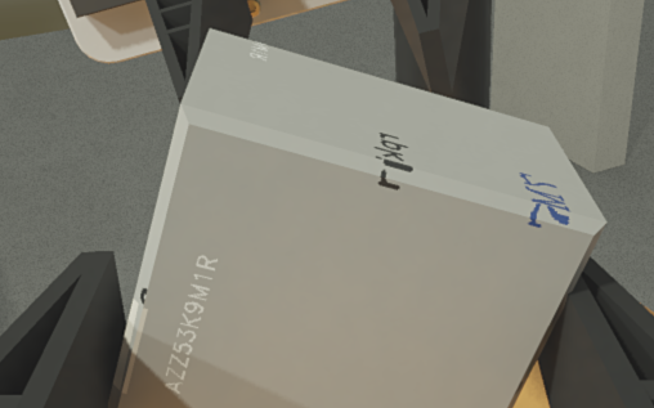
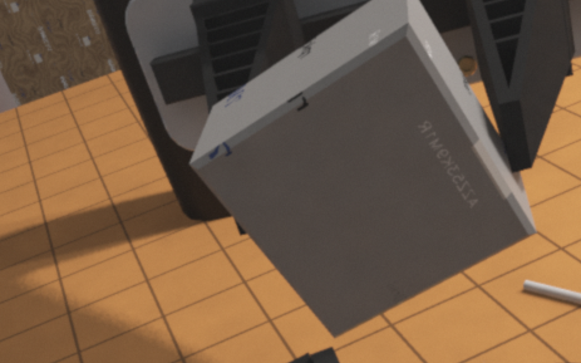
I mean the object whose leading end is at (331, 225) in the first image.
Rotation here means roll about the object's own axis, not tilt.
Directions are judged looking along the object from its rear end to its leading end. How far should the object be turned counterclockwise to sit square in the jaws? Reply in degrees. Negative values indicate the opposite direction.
18
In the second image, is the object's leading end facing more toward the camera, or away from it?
Toward
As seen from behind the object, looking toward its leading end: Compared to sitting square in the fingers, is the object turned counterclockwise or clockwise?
Clockwise
